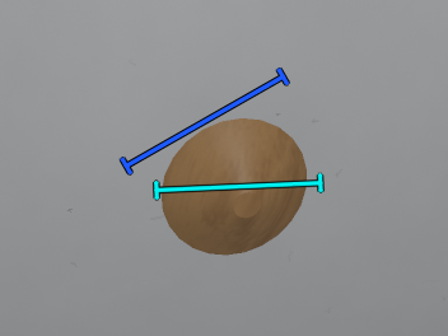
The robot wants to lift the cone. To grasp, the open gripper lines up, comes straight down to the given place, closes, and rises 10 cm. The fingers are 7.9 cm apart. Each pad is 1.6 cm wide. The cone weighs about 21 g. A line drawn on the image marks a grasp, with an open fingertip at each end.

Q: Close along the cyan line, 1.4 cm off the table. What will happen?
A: It slips out of the fingers as they lift.
